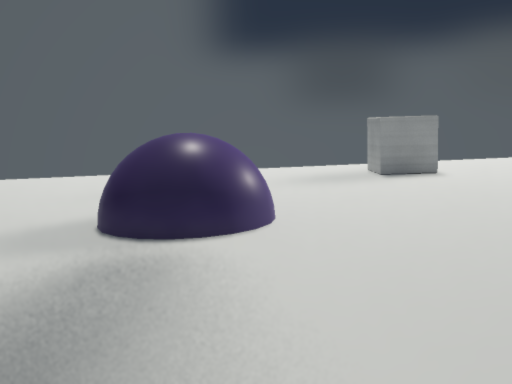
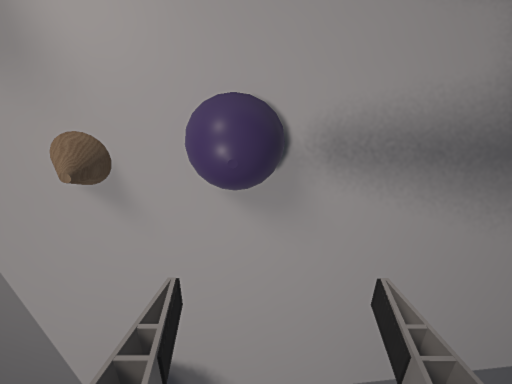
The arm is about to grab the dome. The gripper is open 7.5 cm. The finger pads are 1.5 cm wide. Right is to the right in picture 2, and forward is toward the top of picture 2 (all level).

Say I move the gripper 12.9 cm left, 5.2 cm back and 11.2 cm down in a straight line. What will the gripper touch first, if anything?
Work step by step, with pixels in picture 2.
Path of the gripper's tip: [277, 291] to [86, 226]
Height above the table: 14.2 cm to 3.0 cm
Nothing is in the way.
Answer: Nothing
